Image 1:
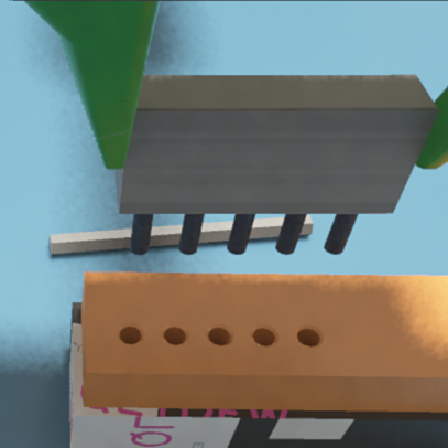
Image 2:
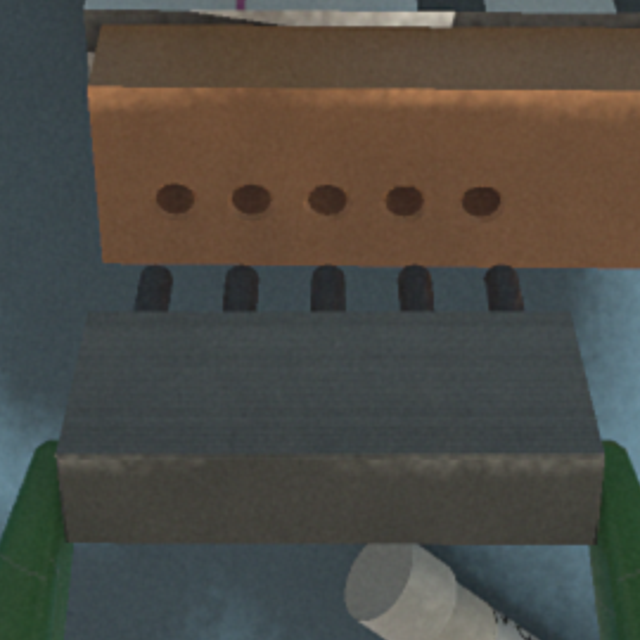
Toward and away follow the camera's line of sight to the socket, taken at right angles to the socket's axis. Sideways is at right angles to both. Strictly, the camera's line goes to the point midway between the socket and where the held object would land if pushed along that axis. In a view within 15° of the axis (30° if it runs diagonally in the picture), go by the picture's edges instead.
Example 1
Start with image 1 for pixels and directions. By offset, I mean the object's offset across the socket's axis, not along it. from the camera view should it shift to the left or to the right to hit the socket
to the right

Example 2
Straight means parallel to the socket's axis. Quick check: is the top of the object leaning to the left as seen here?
Yes.

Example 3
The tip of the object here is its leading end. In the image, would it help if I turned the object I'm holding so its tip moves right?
No

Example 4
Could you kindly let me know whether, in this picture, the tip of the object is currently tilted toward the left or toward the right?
The tip is tilted toward the right.

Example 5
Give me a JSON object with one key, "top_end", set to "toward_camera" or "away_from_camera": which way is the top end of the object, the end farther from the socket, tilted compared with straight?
{"top_end": "away_from_camera"}

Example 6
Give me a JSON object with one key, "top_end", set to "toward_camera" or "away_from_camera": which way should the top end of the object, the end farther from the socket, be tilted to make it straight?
{"top_end": "toward_camera"}

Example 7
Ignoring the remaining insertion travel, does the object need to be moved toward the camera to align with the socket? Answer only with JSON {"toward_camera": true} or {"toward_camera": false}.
{"toward_camera": true}
